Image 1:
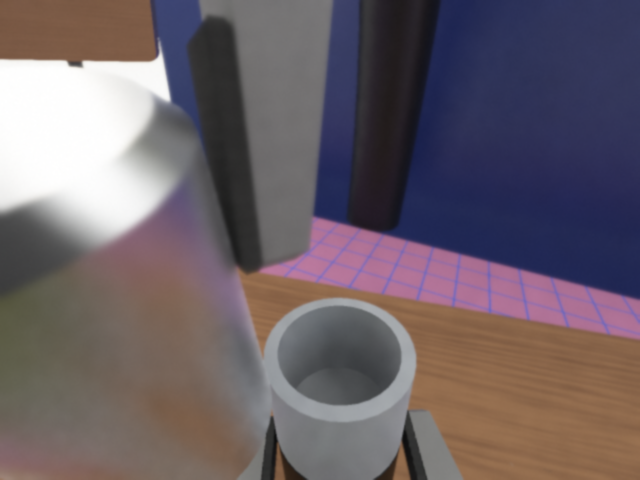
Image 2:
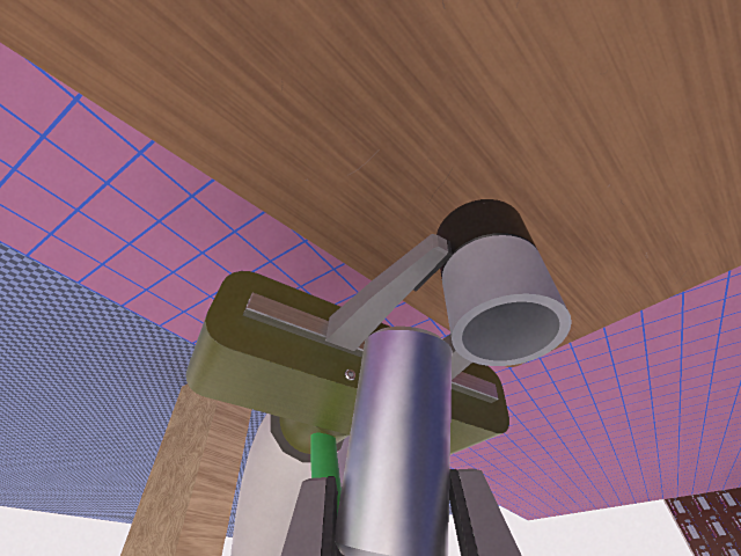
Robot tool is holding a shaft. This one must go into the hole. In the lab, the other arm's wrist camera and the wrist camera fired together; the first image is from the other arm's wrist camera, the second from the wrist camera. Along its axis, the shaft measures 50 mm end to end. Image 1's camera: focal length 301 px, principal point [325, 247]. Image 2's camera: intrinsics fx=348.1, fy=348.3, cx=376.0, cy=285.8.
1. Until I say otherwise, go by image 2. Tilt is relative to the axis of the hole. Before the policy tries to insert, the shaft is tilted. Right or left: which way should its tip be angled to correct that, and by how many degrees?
Left, 10 degrees
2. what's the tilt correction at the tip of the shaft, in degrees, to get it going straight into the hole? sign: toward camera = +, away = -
-12°
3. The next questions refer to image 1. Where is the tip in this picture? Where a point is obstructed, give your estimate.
[200, 414]
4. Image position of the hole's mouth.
[339, 346]
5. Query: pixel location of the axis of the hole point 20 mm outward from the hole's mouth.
[339, 273]
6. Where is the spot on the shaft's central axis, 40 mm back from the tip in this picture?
[54, 257]
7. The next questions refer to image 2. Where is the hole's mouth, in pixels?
[509, 334]
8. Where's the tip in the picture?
[408, 342]
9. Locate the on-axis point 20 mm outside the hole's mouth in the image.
[529, 397]
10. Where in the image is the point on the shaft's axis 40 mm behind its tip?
[393, 505]
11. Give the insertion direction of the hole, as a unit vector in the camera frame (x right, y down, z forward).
[0.02, -0.69, 0.72]
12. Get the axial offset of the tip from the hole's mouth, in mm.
3 mm
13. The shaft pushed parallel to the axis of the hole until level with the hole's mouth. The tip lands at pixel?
[407, 334]
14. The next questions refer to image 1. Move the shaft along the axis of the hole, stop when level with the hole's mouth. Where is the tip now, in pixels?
[204, 423]
